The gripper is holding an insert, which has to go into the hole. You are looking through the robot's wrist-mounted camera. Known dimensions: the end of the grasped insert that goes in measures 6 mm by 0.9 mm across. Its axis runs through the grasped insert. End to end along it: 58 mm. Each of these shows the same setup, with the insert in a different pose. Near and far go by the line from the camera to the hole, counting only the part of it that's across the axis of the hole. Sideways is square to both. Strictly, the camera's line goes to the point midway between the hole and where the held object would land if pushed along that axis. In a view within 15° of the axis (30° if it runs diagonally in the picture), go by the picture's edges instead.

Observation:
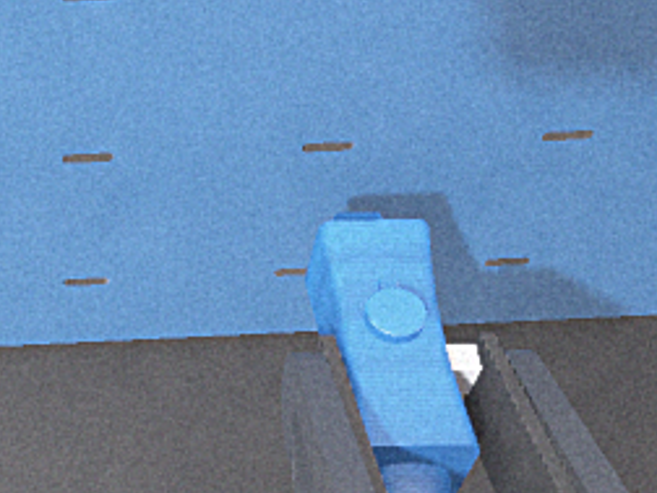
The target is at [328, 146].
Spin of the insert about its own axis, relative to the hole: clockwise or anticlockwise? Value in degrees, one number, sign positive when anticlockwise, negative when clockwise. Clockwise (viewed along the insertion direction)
0
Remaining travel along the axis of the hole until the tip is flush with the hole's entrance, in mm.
9.1 mm

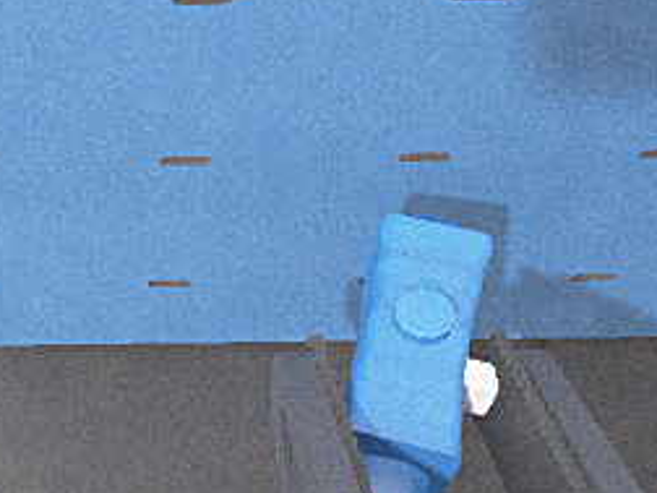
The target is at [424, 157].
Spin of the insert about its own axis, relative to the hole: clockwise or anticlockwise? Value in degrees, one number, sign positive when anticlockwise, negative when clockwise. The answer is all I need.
0
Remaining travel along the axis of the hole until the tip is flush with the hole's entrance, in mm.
9.2 mm

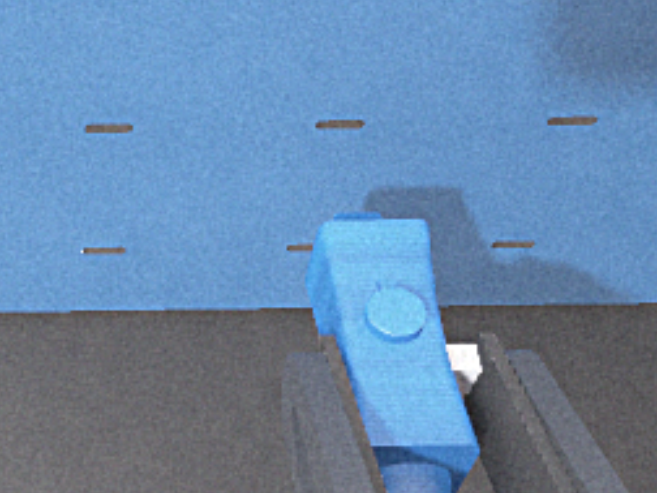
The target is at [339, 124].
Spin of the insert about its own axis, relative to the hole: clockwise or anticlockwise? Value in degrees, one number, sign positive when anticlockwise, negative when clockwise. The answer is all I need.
0
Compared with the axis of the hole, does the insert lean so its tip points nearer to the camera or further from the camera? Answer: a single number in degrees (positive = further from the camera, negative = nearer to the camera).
0
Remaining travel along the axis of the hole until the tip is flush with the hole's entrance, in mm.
16.1 mm

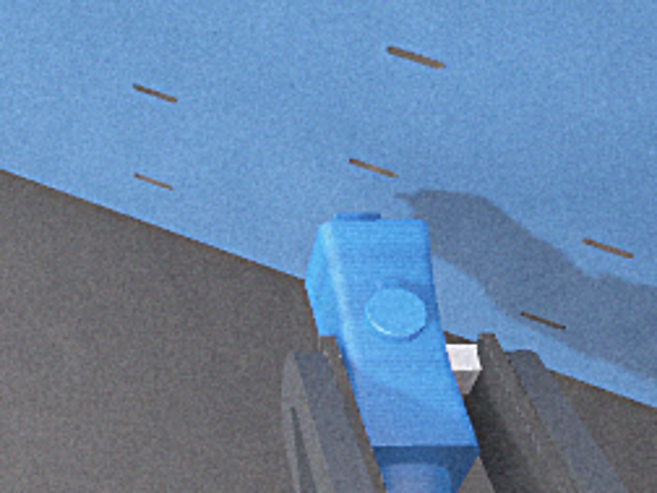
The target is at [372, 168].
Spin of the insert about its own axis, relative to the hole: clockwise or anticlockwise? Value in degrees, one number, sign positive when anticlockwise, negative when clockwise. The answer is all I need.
0
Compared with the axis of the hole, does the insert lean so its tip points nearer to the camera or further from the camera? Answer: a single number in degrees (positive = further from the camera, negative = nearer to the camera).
16
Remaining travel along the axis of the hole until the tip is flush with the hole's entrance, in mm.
9.7 mm

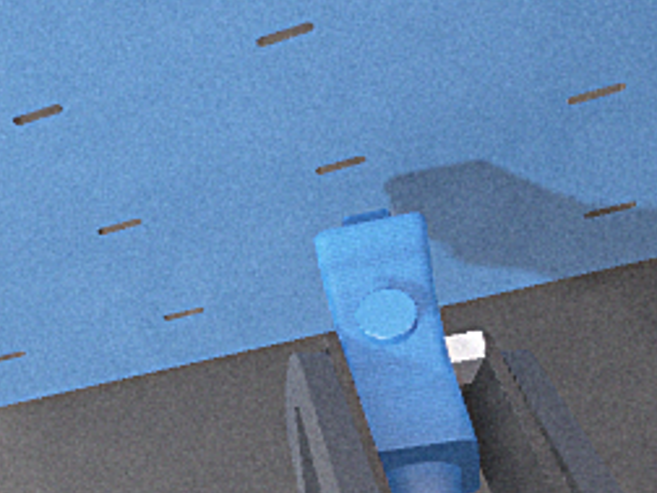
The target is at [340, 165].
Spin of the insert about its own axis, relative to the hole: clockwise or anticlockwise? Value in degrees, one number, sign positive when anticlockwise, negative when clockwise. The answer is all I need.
-8
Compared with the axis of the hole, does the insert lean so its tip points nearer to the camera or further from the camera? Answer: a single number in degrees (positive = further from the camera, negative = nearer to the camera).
4
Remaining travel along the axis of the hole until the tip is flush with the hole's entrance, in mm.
7.9 mm

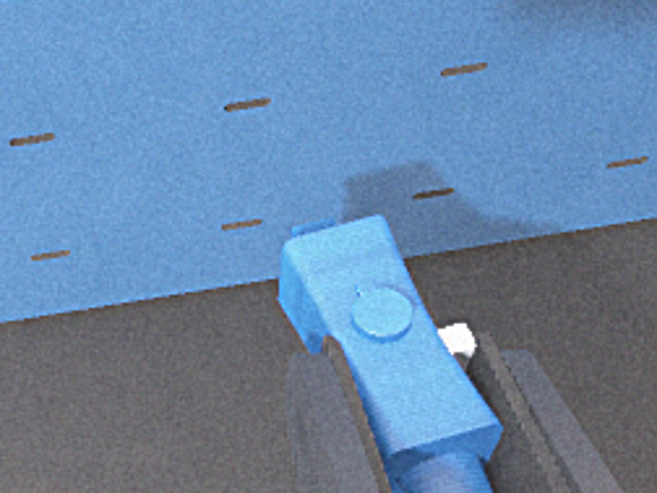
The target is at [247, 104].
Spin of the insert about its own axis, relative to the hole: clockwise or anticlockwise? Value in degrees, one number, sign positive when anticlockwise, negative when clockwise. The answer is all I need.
1
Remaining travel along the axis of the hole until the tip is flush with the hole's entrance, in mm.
26.8 mm

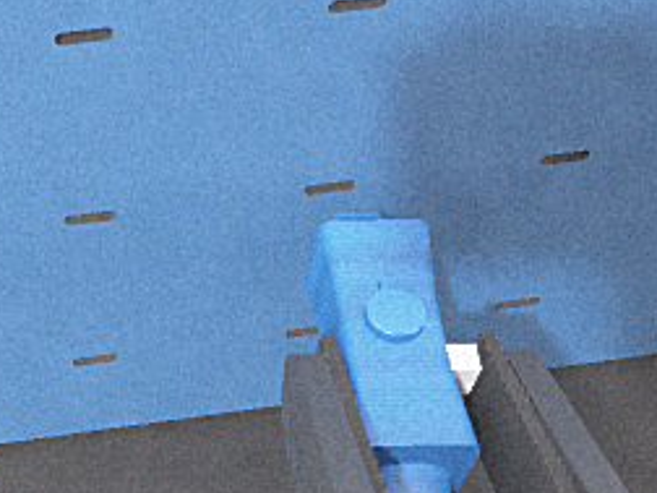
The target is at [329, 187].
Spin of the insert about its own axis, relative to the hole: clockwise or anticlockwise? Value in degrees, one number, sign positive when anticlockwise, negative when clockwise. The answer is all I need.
-1
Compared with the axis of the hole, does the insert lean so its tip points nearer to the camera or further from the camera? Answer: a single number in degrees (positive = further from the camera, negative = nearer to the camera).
-5
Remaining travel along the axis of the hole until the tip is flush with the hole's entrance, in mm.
3.8 mm

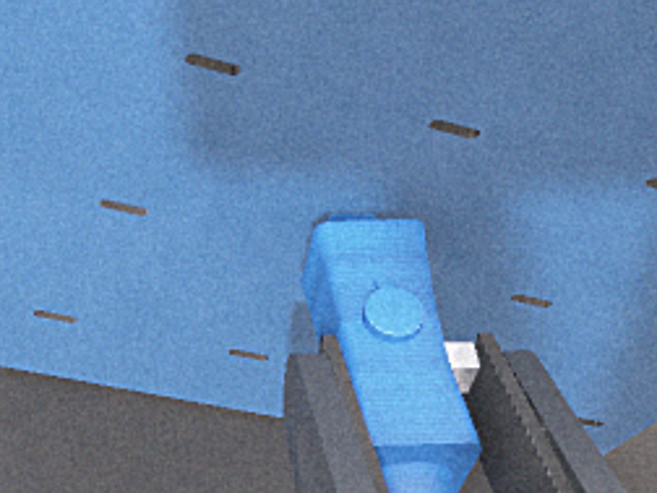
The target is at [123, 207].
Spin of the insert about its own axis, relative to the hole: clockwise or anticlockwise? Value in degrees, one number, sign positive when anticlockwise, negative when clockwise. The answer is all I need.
20
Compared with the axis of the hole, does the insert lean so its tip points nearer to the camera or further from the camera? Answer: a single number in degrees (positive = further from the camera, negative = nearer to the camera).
2
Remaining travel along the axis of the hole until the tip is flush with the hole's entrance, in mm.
0.7 mm
